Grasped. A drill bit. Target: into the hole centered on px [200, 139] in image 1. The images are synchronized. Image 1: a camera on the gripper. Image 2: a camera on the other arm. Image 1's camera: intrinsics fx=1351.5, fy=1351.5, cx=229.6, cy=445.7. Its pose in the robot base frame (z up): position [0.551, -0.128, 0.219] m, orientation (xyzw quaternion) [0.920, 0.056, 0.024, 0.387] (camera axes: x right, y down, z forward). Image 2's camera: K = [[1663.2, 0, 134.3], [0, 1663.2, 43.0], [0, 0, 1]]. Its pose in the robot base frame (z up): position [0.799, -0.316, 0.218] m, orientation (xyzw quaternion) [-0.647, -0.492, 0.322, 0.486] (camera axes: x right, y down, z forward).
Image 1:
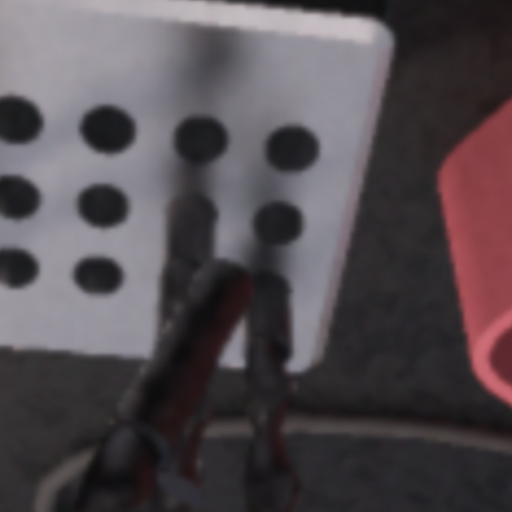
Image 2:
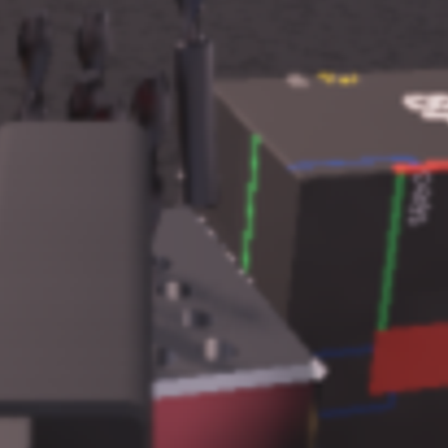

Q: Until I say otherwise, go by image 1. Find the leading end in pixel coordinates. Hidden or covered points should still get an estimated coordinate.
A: [227, 279]

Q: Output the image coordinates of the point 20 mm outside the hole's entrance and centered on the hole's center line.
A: [197, 242]

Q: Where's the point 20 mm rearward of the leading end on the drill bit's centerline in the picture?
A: [164, 397]

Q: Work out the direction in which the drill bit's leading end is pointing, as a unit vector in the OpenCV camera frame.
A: [0.31, -0.66, 0.68]

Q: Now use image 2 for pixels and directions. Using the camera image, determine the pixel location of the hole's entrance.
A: [195, 319]

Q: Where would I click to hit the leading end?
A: [200, 206]

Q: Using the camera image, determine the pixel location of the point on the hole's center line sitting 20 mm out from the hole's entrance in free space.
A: [203, 214]

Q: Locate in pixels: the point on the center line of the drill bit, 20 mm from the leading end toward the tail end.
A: [194, 87]

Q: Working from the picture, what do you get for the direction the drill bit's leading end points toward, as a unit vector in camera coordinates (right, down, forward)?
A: [0.05, 1.00, 0.03]

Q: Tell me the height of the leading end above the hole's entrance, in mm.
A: 23.2

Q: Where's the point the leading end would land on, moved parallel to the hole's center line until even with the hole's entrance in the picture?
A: [190, 329]

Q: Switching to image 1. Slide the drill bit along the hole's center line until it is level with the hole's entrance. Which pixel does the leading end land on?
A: [227, 158]

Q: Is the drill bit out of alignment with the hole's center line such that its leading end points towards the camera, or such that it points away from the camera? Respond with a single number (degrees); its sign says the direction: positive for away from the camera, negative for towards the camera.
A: 1

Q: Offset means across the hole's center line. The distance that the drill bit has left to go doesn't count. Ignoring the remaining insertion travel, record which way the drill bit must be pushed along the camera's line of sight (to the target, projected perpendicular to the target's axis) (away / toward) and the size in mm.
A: Toward, 2.5 mm

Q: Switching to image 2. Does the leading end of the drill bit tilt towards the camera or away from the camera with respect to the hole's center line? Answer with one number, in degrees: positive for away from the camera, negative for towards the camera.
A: -17
